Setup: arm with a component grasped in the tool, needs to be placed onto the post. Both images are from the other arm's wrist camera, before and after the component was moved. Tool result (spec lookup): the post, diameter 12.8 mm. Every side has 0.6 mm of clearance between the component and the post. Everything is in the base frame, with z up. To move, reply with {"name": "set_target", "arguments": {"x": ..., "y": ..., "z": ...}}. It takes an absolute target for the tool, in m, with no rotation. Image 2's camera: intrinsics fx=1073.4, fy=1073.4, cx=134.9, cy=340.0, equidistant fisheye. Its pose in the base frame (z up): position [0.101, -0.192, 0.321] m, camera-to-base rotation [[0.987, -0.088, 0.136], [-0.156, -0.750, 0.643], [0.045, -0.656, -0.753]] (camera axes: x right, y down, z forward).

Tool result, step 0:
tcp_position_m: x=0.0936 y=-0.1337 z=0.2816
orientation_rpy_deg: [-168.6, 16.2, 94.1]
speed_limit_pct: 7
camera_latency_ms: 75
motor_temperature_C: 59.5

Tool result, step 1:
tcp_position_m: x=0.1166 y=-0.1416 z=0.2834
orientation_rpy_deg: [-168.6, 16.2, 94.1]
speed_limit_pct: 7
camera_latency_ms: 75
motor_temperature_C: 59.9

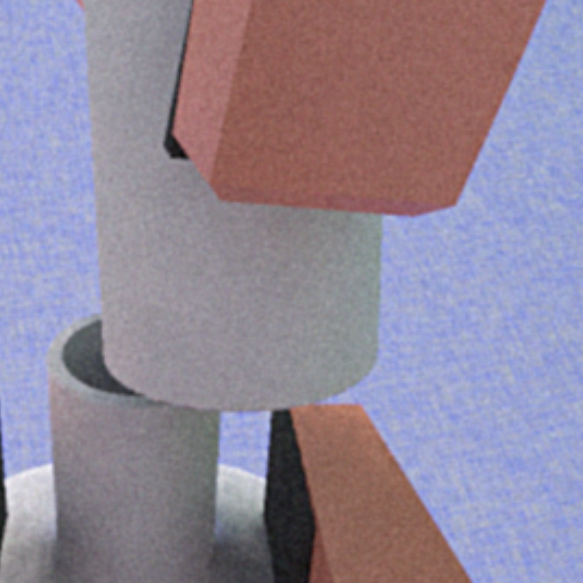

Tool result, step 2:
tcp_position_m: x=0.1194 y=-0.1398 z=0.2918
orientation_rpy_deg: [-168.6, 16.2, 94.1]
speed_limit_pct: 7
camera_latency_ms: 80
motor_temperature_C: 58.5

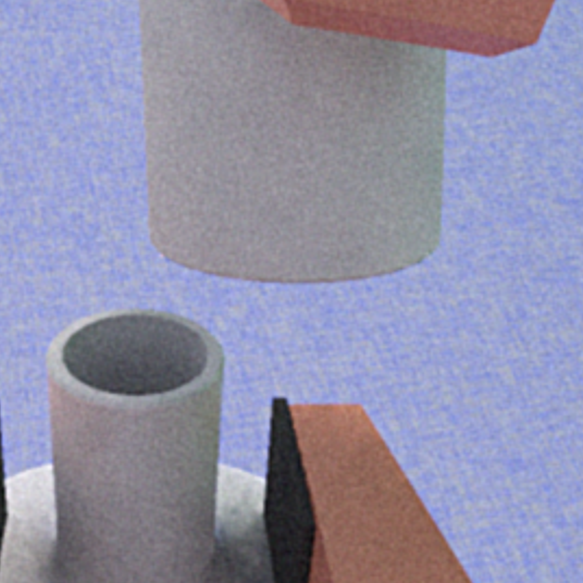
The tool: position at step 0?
x=0.0936 y=-0.1337 z=0.2816
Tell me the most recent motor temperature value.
58.5 C
